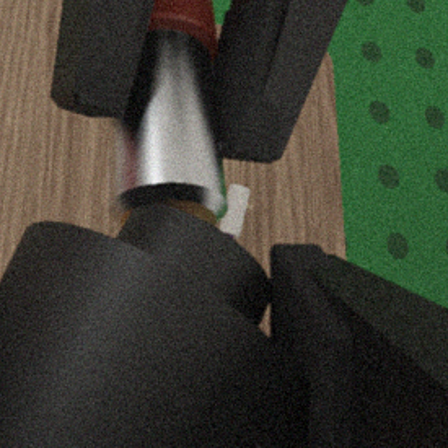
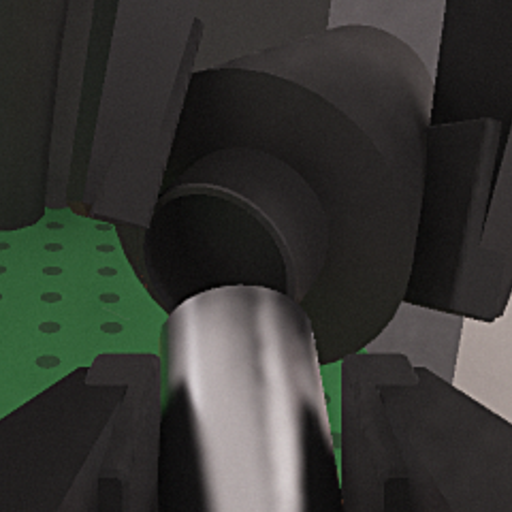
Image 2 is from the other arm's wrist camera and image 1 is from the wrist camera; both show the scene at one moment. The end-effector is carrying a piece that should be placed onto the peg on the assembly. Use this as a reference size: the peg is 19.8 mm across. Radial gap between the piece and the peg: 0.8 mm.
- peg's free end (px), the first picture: (168, 221)
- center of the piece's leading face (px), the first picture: (198, 254)
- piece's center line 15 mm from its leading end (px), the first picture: (152, 344)
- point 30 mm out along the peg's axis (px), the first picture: (179, 433)
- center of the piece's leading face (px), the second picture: (213, 267)
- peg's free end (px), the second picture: (235, 329)
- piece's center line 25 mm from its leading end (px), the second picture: (281, 189)
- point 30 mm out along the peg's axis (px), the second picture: (222, 182)
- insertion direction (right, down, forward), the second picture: [0.08, 0.51, -0.86]
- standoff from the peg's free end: 6.7 mm
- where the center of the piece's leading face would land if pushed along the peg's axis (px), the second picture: (215, 305)
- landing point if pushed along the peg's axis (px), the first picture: (195, 213)
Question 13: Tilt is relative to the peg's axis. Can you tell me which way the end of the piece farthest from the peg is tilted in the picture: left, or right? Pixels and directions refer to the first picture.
Left
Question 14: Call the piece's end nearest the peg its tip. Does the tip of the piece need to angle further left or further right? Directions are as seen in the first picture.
Further left
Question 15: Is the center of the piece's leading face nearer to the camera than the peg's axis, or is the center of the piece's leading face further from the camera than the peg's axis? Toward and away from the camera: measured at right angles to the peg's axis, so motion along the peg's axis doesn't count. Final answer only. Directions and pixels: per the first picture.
nearer
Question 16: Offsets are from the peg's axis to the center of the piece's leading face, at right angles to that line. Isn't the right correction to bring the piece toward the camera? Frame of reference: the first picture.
No
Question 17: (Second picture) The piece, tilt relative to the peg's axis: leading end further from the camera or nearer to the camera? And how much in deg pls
14° nearer
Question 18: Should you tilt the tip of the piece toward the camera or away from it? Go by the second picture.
away
